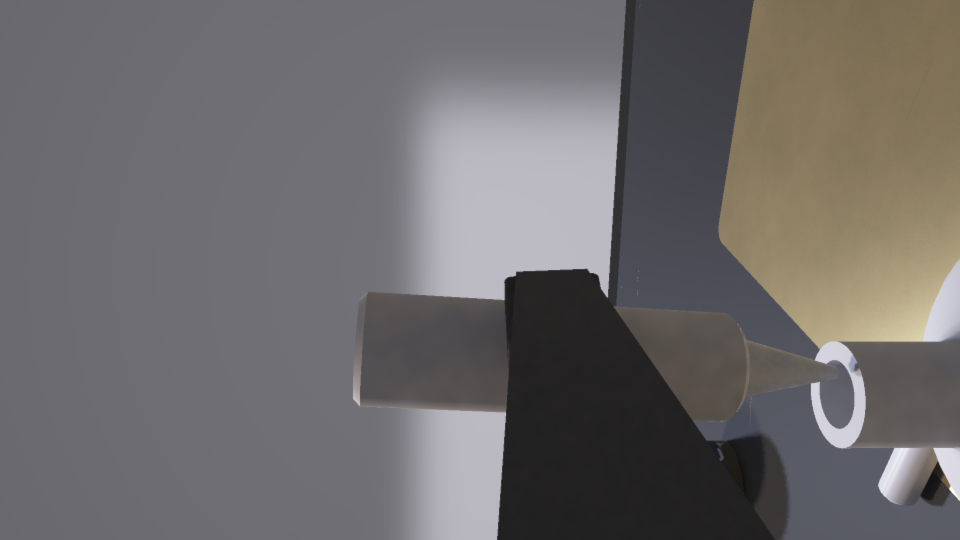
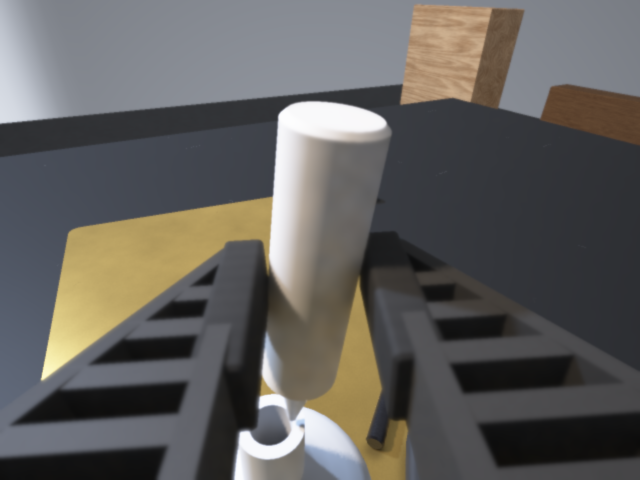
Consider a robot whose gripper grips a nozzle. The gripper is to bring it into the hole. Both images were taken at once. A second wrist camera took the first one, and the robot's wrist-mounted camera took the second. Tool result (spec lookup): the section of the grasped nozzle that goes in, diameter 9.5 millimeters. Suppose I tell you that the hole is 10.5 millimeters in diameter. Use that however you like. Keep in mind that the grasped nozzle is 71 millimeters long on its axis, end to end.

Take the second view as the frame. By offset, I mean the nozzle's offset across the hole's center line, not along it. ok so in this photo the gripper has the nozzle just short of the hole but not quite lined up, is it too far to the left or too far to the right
too far to the right
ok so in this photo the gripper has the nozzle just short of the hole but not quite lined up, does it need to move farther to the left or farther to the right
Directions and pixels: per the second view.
farther to the left
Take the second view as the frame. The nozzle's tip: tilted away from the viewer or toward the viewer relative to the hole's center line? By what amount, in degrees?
0.9° away
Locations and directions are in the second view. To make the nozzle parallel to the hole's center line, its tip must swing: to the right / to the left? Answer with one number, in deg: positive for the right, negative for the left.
5.2
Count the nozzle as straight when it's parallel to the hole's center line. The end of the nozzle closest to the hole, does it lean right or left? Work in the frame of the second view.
It leans left.
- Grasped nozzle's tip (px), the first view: [834, 372]
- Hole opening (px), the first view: [836, 394]
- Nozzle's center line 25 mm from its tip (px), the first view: [674, 364]
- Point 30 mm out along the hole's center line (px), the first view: [644, 394]
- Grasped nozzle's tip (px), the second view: [292, 417]
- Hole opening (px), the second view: [271, 424]
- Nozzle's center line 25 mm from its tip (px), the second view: [303, 344]
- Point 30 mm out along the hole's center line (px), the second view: [265, 333]
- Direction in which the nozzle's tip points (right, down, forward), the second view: [-0.12, 0.84, 0.53]
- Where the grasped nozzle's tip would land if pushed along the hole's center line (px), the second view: [292, 422]
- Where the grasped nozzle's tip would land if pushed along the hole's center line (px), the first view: [848, 372]
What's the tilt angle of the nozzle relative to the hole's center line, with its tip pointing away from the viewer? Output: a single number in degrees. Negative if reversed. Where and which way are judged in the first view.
4.6
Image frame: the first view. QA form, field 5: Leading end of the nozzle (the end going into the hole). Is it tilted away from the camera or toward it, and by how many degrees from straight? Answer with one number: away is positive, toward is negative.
4.6°
